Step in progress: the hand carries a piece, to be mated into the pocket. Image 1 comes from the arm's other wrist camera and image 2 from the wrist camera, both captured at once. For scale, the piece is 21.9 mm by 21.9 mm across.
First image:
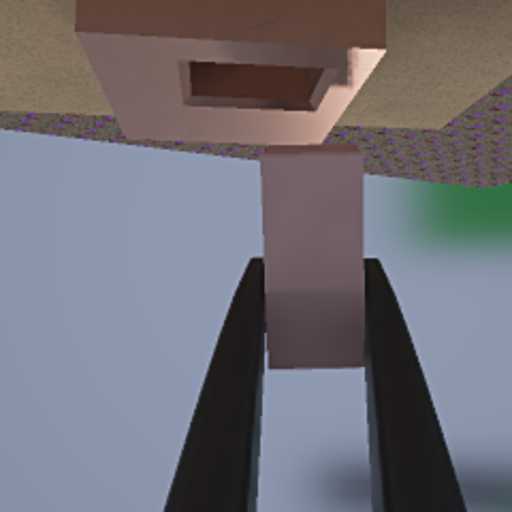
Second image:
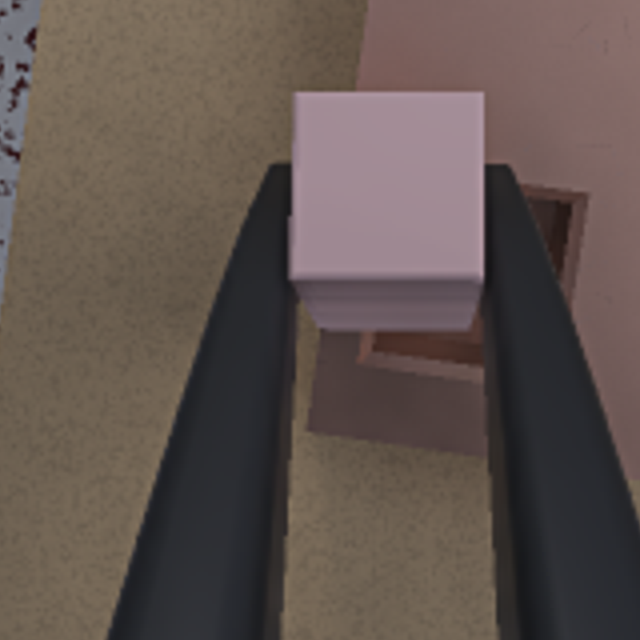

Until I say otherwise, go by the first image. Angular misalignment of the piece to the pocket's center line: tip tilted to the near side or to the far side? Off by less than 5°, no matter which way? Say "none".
Near side

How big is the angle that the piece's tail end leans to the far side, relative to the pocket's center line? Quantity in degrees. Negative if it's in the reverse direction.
+18

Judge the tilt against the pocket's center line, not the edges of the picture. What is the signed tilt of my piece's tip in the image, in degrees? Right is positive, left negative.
-2°

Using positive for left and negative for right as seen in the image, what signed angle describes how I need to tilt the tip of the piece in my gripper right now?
-2°

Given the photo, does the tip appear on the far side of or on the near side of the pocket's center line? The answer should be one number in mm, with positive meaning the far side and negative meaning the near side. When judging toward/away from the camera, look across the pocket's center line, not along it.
+4.9

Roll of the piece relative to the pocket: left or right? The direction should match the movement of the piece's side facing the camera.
Left

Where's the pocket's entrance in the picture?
(254, 89)

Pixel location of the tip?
(311, 148)

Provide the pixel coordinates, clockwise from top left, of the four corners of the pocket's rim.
(188, 64), (328, 71), (309, 109), (191, 103)

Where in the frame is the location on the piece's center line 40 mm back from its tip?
(315, 317)

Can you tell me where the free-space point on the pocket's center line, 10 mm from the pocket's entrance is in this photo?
(254, 133)

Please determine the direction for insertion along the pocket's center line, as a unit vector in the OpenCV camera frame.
[0.01, -1.00, 0.09]

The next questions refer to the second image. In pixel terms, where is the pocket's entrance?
(473, 279)

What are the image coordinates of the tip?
(394, 255)

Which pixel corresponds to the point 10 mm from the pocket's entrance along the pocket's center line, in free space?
(477, 289)

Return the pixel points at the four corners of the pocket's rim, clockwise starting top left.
(398, 178), (575, 204), (547, 379), (371, 353)

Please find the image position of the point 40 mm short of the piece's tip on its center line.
(389, 200)

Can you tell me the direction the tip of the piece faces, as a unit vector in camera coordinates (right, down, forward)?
[0.02, 0.25, 0.97]

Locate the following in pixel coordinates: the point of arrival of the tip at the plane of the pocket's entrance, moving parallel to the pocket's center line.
(393, 245)

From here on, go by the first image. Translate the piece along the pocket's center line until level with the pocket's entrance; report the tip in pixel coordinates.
(311, 96)

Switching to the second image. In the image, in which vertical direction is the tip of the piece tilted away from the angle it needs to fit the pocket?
Down

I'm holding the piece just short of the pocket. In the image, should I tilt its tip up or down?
Up
